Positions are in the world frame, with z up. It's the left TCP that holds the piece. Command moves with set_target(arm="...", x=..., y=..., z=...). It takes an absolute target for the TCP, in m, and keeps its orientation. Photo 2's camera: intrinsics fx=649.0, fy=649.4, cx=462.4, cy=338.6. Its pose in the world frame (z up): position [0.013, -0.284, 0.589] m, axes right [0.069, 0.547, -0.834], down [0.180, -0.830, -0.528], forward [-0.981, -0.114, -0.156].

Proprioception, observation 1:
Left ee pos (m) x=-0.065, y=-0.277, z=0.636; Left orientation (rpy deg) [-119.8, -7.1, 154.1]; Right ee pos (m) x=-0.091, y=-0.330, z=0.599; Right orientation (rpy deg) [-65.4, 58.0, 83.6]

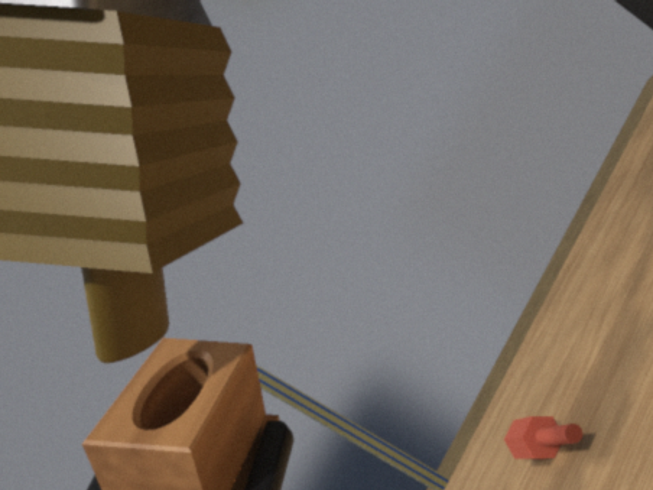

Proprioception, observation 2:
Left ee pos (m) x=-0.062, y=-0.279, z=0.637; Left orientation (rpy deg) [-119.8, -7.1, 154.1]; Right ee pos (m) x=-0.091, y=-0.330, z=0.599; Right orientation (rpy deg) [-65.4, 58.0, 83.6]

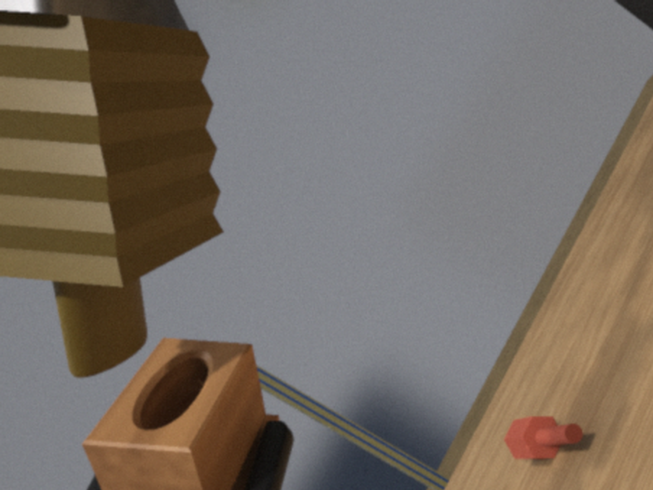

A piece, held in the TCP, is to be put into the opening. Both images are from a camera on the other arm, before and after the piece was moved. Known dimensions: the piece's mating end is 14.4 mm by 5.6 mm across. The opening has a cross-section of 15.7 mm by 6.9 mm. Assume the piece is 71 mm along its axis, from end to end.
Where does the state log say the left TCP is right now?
x=-0.062, y=-0.279, z=0.637
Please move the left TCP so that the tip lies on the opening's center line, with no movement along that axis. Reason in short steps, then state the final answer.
Now at x=-0.062, y=-0.279, z=0.637
Move by x=-0.003, y=0.004, z=-0.004
x: -0.062 - 0.003 = -0.065
y: -0.279 + 0.004 = -0.275
z: 0.637 - 0.004 = 0.633
So: set_target(arm="left", x=-0.065, y=-0.275, z=0.633)
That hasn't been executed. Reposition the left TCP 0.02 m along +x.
set_target(arm="left", x=-0.042, y=-0.279, z=0.637)
